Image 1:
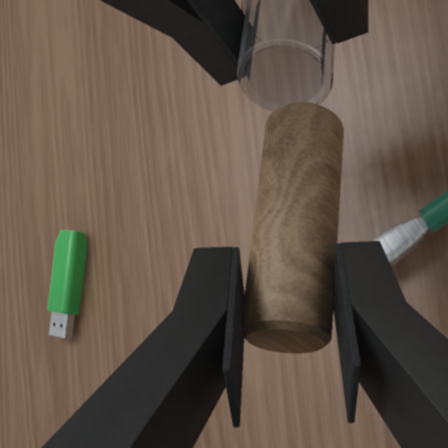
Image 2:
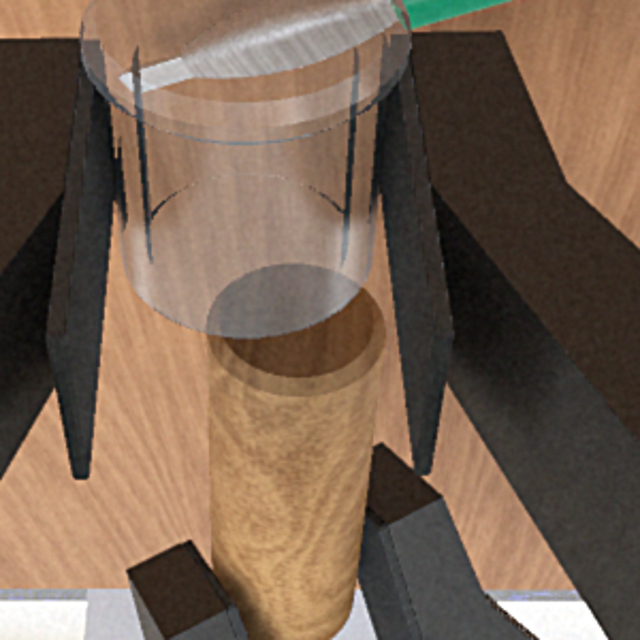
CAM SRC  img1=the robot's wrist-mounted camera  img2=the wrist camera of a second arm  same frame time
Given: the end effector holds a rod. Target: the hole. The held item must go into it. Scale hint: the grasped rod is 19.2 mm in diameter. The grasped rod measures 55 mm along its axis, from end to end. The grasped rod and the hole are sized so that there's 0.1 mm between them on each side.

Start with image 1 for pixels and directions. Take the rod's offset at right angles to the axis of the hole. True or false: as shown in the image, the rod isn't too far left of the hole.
True
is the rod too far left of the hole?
no
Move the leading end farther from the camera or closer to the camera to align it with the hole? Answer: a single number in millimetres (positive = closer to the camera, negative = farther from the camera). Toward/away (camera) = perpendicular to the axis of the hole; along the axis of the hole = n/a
0.1
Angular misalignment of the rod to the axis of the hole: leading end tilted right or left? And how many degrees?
1° right
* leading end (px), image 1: [304, 126]
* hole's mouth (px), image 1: [284, 80]
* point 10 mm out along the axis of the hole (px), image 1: [281, 112]
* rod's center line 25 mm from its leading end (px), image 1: [296, 215]
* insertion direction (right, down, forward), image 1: [0.08, -0.93, 0.36]
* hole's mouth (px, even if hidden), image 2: [247, 246]
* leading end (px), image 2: [296, 318]
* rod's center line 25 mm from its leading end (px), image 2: [289, 460]
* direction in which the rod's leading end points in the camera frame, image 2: [0.00, -0.72, -0.69]
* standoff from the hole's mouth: 13.6 mm
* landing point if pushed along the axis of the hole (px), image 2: [299, 224]
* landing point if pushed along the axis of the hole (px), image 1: [308, 83]
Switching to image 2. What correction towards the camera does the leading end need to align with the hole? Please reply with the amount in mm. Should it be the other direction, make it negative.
3.3
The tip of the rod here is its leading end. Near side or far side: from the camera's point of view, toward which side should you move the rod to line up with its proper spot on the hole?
Near side
